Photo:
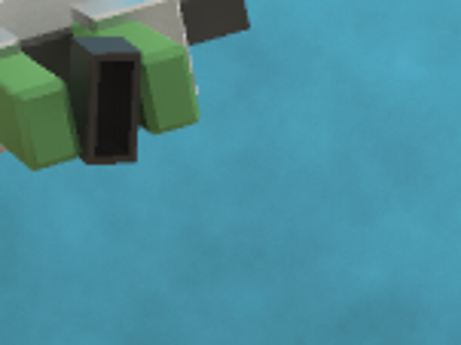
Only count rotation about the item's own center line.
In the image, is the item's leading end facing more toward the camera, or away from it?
toward
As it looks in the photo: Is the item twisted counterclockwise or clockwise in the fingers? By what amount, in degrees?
clockwise, 14°
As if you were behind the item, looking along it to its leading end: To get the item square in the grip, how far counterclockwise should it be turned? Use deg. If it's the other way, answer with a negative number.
-14
